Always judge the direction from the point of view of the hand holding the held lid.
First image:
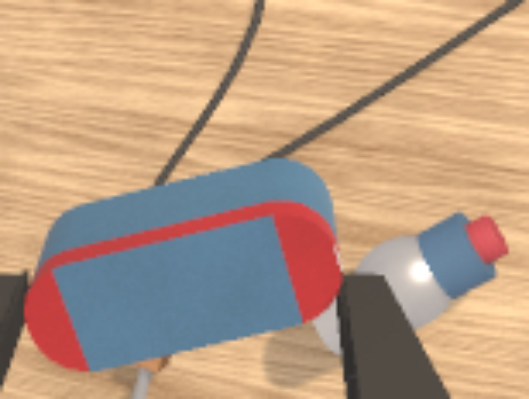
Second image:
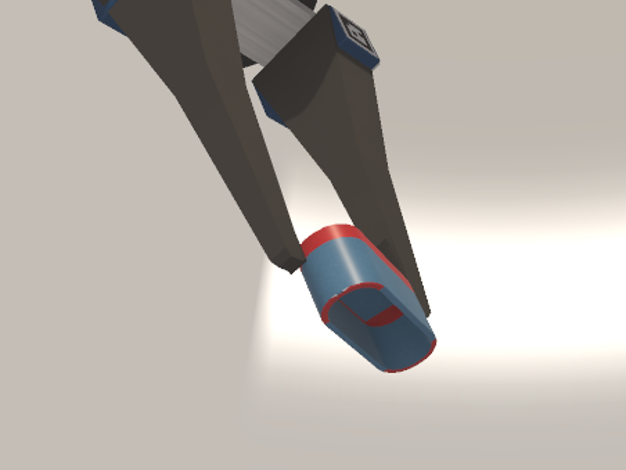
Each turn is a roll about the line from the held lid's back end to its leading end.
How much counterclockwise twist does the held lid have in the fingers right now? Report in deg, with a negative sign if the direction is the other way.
15
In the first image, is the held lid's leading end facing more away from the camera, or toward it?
away
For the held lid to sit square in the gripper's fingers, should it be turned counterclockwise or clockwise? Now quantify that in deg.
clockwise, 15°
